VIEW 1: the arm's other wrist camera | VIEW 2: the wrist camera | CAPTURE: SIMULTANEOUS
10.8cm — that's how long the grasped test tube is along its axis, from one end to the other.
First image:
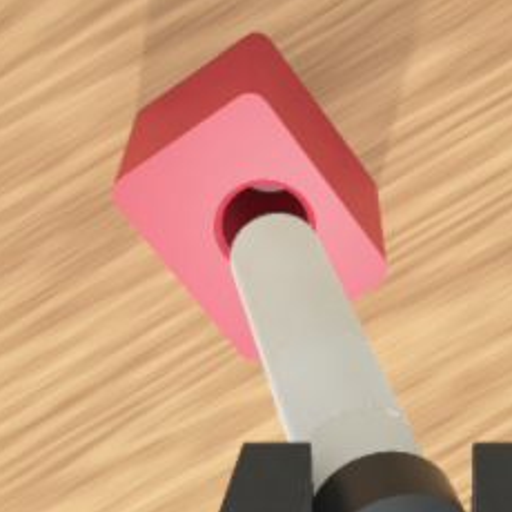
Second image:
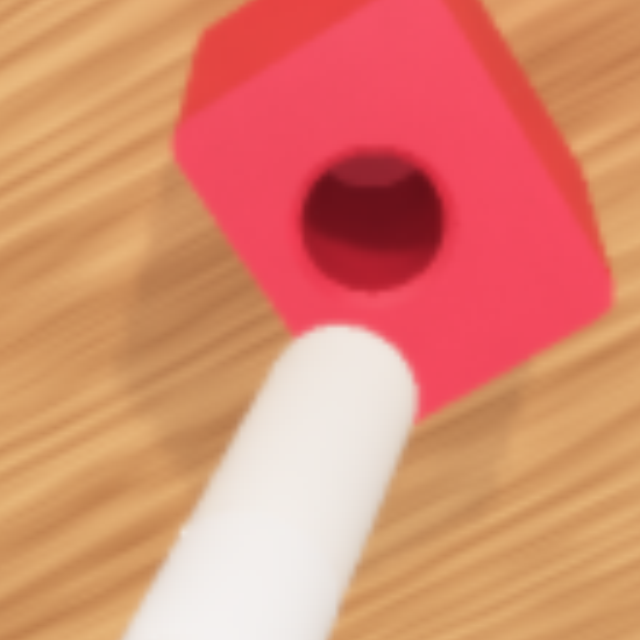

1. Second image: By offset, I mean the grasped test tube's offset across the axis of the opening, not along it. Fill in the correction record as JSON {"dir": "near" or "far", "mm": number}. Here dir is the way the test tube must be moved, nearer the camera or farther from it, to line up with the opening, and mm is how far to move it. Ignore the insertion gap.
{"dir": "near", "mm": 8.6}

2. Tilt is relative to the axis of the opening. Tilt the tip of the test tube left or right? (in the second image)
Left

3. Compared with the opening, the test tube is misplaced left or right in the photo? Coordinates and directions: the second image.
Left
